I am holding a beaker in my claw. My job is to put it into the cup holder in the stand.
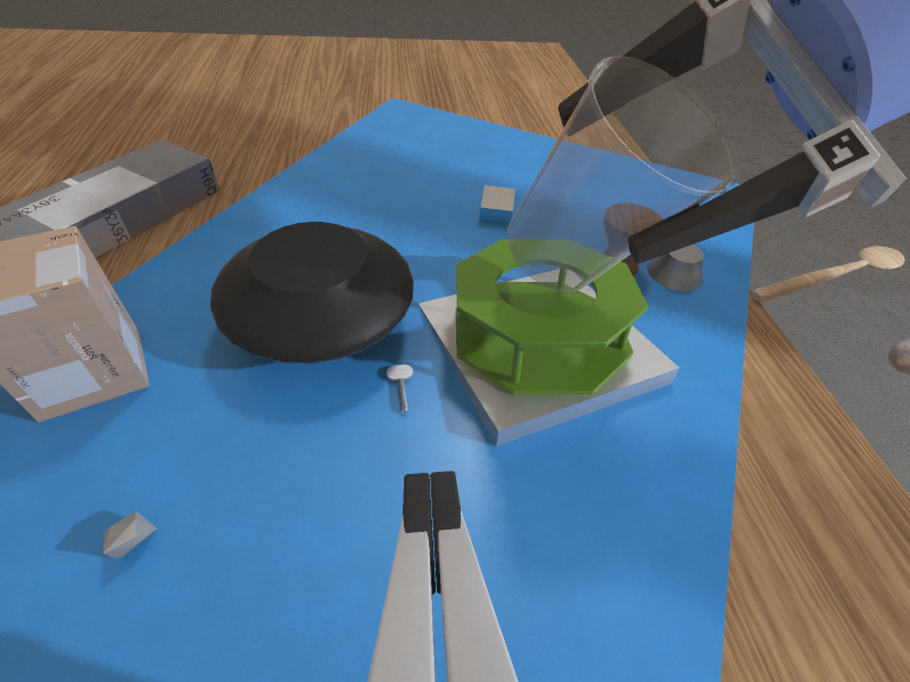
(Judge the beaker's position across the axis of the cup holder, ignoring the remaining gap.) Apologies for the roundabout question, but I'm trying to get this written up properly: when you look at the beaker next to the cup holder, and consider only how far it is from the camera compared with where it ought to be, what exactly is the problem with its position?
It's too close to the camera

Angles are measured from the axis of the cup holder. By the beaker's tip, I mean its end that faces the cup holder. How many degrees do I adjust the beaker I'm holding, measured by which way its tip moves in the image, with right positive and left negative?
25°

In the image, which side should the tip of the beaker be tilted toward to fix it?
Right

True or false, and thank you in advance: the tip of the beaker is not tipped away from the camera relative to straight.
False

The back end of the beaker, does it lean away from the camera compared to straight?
No

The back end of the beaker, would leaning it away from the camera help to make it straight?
Yes
